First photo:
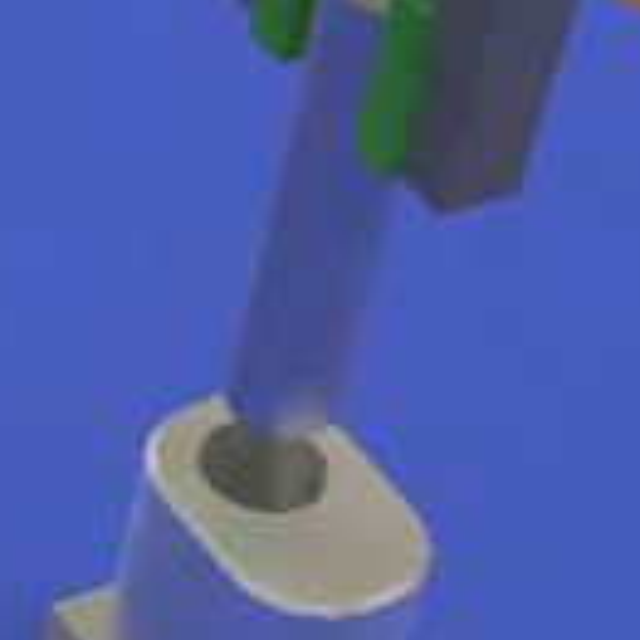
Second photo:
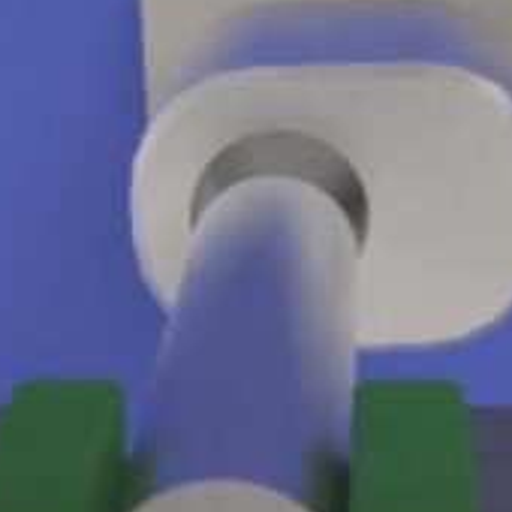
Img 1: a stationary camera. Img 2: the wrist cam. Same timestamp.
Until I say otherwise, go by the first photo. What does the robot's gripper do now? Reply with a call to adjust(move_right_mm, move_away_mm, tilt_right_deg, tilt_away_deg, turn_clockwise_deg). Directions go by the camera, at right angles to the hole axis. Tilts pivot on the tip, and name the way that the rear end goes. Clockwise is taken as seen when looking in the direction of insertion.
adjust(0.0, 0.0, 0, 0, 0)
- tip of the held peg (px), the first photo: (281, 397)
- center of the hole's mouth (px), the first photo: (263, 465)
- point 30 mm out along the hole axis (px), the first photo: (311, 282)
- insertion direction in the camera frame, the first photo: [-0.12, 0.66, 0.74]
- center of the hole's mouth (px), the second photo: (279, 217)
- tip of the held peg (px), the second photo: (273, 256)
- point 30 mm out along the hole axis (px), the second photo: (262, 329)
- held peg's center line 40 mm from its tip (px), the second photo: (246, 440)
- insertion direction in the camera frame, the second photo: [0.00, -0.25, 0.97]
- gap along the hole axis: 11.6 mm
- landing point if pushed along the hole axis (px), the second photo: (279, 217)
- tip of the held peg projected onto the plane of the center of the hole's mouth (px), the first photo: (263, 465)
